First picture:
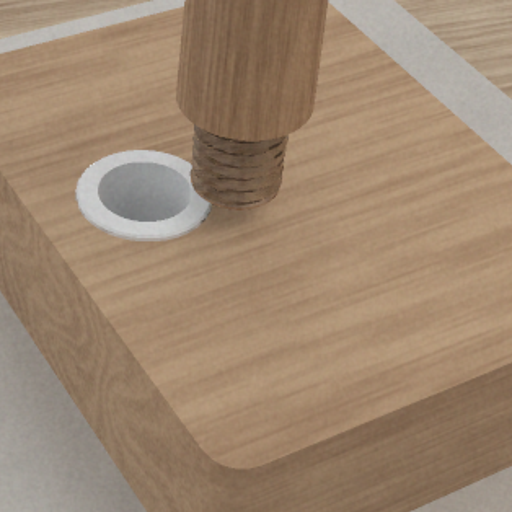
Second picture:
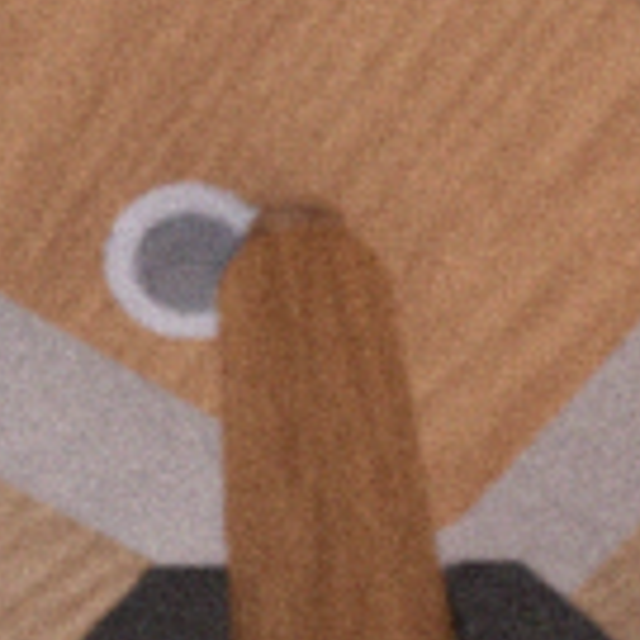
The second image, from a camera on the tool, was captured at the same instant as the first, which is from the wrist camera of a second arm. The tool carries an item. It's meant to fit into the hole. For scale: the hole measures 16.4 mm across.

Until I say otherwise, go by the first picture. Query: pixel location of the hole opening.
(144, 191)

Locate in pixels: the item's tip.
(235, 182)

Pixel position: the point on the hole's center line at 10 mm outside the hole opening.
(147, 144)

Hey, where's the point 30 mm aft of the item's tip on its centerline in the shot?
(253, 28)

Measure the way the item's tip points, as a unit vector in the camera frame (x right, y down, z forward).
[-0.05, 0.67, 0.74]

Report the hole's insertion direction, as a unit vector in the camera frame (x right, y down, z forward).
[-0.05, 0.67, 0.74]

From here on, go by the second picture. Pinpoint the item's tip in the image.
(298, 245)

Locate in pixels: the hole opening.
(190, 264)

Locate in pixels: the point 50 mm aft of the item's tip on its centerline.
(320, 453)

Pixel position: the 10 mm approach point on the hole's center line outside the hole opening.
(189, 297)

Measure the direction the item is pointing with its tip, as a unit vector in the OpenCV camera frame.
[0.00, -0.43, 0.90]

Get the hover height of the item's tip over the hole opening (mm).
4 mm

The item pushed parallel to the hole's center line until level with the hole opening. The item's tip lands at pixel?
(296, 232)

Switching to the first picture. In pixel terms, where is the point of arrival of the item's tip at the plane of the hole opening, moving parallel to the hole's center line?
(232, 202)

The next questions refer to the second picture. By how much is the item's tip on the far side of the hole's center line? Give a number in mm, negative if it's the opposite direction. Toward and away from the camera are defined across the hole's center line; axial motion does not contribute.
-4

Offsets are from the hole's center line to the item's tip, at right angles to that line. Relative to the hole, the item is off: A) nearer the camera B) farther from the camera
A

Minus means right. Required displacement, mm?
15 mm

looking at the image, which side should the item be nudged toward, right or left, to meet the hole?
left

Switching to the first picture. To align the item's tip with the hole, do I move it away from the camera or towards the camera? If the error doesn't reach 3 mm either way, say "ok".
ok
